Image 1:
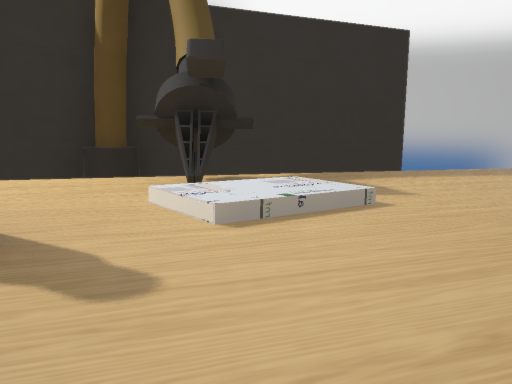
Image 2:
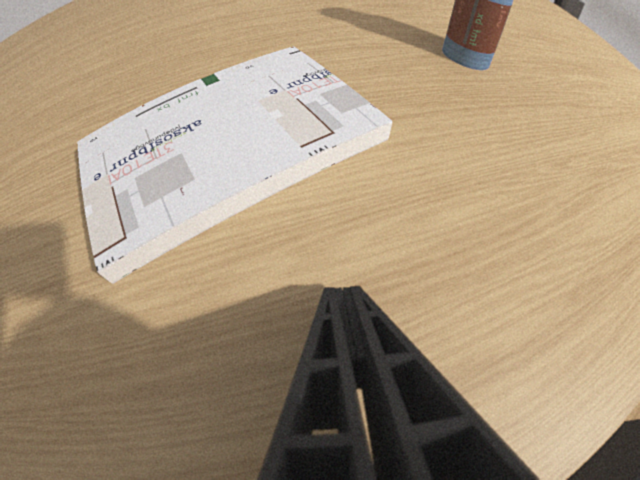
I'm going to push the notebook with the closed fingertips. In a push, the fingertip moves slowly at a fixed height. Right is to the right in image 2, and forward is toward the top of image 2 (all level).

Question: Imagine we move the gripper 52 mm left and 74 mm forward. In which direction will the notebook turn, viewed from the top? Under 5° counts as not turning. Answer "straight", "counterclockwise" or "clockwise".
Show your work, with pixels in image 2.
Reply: The push goes from (341, 301) to (222, 142).
In image 2, it goes mostly up.
The center of mass is at (215, 132).
The push's line passes through the center of mass.
Pushing up, through the center of mass, slides it with almost no turn.
Answer: straight

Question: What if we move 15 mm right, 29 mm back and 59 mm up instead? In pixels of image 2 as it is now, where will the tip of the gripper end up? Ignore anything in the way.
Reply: (488, 360)
